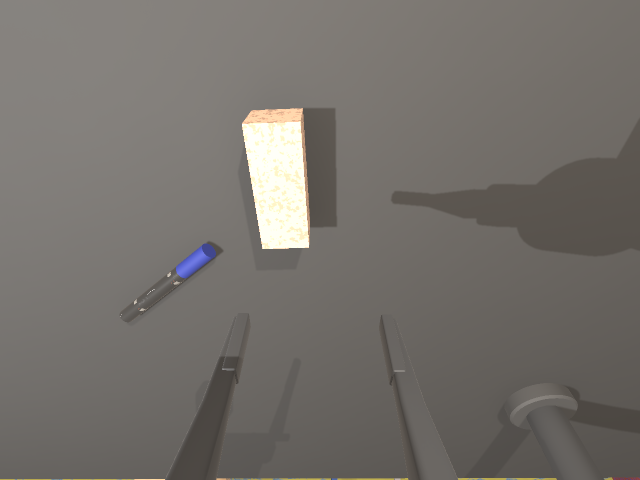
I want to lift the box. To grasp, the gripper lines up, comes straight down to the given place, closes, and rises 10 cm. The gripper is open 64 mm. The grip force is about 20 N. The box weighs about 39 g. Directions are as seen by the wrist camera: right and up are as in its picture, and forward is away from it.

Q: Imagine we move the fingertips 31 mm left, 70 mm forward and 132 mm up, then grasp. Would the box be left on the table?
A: Yes

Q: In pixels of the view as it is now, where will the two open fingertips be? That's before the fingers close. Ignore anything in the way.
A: (227, 109) and (317, 110)

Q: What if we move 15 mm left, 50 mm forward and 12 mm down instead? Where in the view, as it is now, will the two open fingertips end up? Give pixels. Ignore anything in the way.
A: (243, 319) and (343, 320)

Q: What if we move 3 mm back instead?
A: (248, 321) and (380, 323)

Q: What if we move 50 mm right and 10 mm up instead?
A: (351, 299) and (480, 300)

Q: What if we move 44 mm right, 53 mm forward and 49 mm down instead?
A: (334, 375) and (431, 376)

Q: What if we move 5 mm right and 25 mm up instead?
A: (259, 268) and (389, 270)

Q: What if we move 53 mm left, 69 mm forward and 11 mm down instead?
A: (195, 311) and (286, 313)

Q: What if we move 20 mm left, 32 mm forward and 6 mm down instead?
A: (228, 315) and (336, 317)

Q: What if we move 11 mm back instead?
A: (245, 325) and (384, 327)
